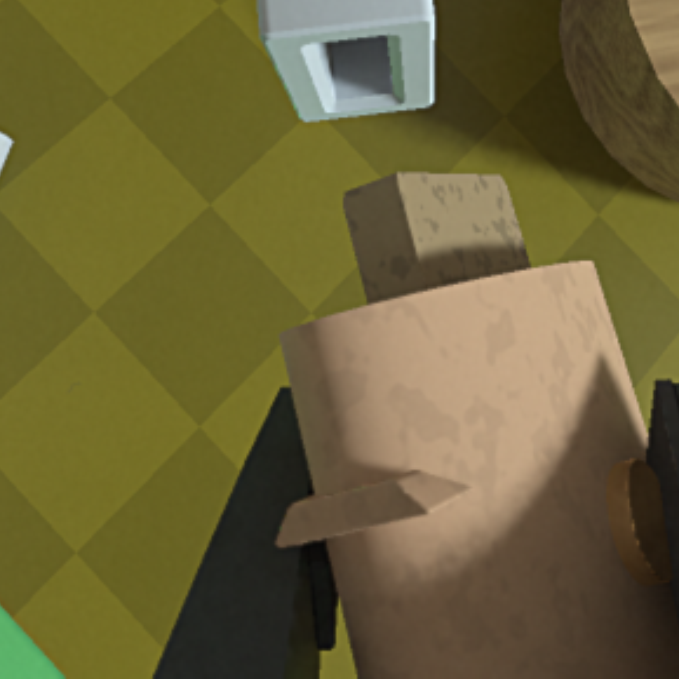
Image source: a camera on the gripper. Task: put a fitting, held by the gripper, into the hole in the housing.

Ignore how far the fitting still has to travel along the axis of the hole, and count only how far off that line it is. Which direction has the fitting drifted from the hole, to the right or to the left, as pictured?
It has drifted to the right.

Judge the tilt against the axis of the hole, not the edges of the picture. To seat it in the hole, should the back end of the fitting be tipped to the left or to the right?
left

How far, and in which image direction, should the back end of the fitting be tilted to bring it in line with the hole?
8° to the left

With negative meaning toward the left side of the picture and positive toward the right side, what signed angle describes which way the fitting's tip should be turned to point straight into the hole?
+8°

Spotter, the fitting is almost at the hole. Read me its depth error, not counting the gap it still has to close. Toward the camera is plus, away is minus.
-5.1 mm
